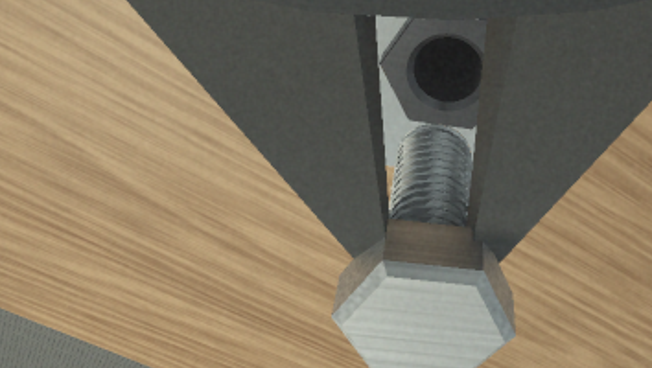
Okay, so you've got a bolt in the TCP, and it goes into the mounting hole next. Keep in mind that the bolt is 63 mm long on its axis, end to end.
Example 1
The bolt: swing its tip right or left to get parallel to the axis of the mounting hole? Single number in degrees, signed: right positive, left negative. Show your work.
Tip at (434, 156)
50 mm back along its center line: (426, 286)
If it were straight, that would be at (412, 298)
The difference has a component of 11.9 px right
At about 4.82 px/mm, that's 11.9 / 4.82 = 2.5 mm
Its back end leans asin(2.5 / 50) = 3° that way, so its tip points left
=> 3
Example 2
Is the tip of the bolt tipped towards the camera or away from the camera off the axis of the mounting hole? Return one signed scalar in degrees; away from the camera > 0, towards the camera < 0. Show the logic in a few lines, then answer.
If it were straight, the bolt would be seen about 36° from end-on
It's seen about 31° from end-on
Its back end leans 36 - 31 = 5° towards the camera, so its tip points away from the camera
=> 5
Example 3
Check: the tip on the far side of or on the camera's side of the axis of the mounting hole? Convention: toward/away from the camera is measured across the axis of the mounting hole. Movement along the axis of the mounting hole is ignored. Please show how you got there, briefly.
Tip at (434, 156), mounting hole at (447, 74)
Gap along the axis ≈ 43.8 mm
Pushed straight in, it lands at (447, 70)
Its miss has a component of 4.1 px towards the camera
Scale that way ≈ 3.1 px/mm
Offset = 4.1 / 3.1 = 1.3 mm
=> camera's side
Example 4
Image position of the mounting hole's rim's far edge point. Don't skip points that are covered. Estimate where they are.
(442, 105)
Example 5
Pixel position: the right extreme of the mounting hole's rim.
(481, 79)
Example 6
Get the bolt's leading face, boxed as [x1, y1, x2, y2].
[399, 124, 469, 186]
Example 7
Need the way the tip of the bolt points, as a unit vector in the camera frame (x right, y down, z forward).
[0.05, -0.71, 0.70]
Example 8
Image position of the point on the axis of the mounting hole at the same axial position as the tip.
(434, 161)
